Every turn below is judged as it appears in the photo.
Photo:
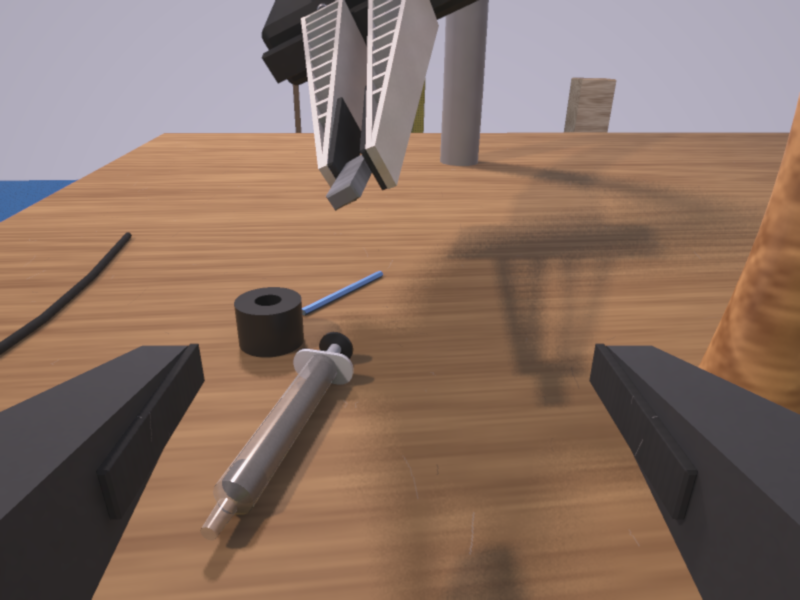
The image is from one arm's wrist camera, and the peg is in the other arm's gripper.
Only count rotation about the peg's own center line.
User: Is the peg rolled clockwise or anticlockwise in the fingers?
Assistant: Anticlockwise
